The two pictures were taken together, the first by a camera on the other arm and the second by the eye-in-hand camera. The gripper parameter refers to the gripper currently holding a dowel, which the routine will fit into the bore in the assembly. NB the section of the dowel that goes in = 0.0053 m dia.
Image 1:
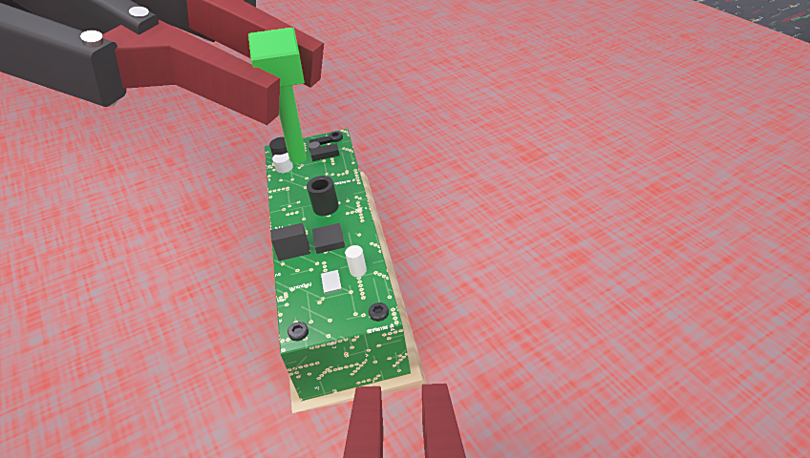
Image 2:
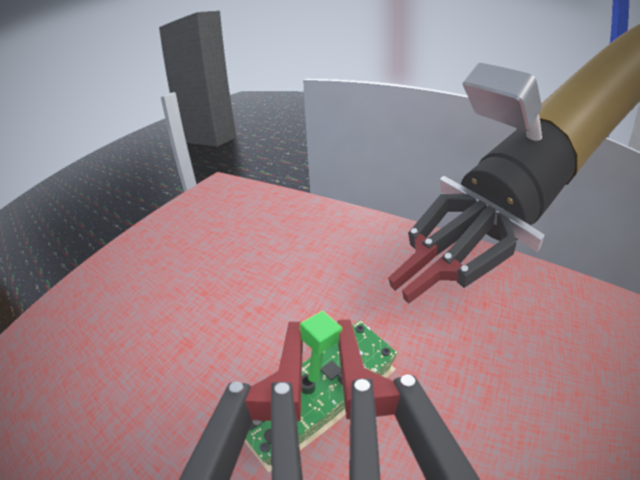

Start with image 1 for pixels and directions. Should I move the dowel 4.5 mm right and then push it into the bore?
Not yet. Swing the dowel's back end 3 degrees left and 9 degrees to the far side, pivoting on its leading end. Then make that move, and guide it straight in.
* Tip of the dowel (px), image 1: (297, 157)
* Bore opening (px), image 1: (319, 184)
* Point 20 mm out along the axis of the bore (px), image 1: (306, 133)
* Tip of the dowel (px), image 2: (313, 377)
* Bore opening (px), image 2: (307, 381)
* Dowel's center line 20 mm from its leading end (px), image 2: (316, 355)
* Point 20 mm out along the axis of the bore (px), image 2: (306, 365)
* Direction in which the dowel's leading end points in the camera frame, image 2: [-0.09, 0.83, 0.54]
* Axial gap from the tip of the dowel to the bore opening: 12.4 mm
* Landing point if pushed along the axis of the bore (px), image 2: (313, 386)
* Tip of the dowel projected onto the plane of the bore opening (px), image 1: (306, 188)

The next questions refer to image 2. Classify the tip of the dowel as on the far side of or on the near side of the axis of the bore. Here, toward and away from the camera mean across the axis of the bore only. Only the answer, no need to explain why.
Near side
